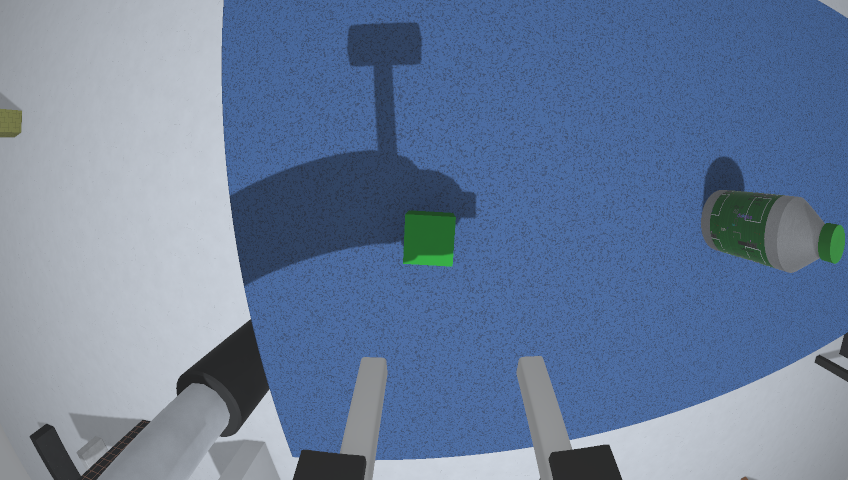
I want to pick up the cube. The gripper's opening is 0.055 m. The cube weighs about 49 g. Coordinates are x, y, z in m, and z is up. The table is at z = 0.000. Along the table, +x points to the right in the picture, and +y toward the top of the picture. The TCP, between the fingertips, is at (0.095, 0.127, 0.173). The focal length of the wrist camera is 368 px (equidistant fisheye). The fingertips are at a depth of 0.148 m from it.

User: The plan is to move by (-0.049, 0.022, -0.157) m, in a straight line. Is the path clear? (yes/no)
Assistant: no

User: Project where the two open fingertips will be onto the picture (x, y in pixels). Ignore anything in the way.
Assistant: (351, 247) and (417, 247)
